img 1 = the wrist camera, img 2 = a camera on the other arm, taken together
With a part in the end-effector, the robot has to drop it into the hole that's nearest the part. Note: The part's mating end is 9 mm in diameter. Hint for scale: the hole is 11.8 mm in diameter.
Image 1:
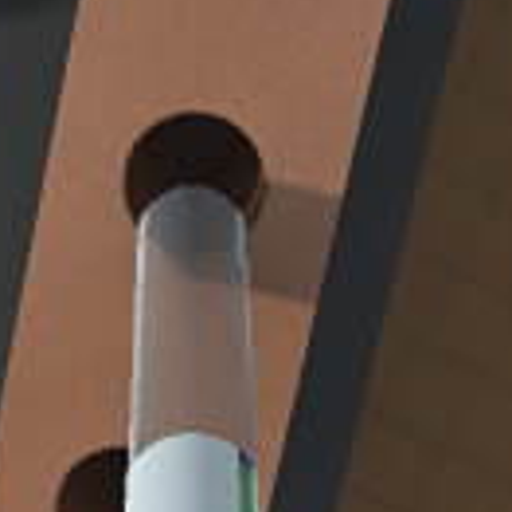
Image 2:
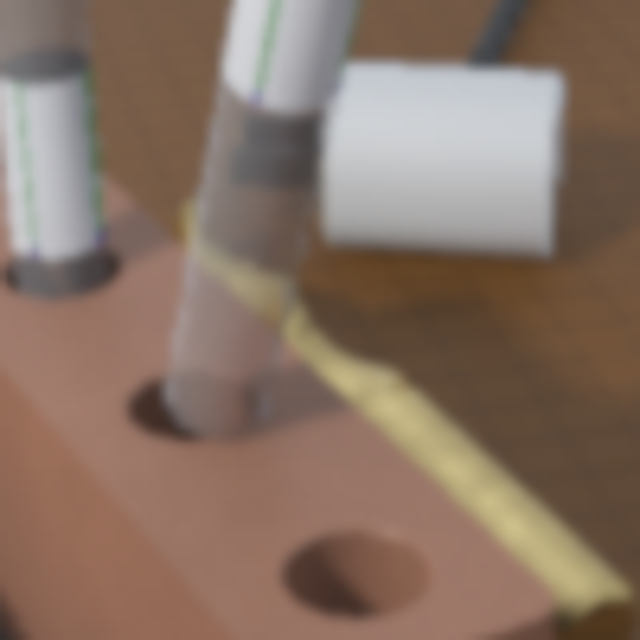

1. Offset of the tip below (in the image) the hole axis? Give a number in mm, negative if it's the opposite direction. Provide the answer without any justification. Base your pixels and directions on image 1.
4

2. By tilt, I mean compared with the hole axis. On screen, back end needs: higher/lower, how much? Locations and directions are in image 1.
Higher, 17°

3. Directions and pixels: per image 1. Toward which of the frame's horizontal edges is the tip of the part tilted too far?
Toward the top edge
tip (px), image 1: (192, 229)
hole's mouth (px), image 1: (195, 184)
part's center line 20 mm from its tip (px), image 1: (192, 358)
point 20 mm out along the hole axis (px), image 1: (195, 234)
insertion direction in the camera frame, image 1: [0.00, -0.30, 0.95]
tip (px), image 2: (215, 406)
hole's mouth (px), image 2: (193, 403)
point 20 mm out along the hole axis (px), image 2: (181, 203)
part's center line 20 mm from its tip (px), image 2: (250, 236)
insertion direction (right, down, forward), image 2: [0.04, 0.75, 0.66]
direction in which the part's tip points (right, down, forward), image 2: [-0.14, 0.58, 0.80]
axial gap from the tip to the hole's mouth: 1 mm
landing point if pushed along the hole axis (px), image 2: (216, 419)
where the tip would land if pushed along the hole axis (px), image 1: (192, 226)
